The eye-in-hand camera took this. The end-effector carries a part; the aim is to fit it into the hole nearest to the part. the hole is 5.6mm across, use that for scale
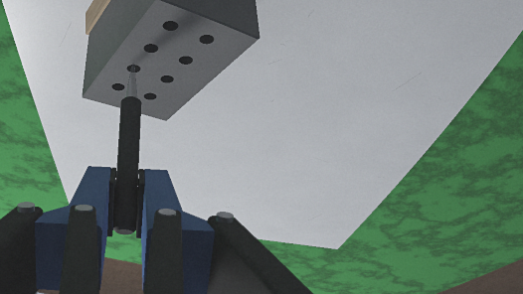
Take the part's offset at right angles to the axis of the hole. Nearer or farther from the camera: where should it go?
farther

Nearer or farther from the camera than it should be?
nearer

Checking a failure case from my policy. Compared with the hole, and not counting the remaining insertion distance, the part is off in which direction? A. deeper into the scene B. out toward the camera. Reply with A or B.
B
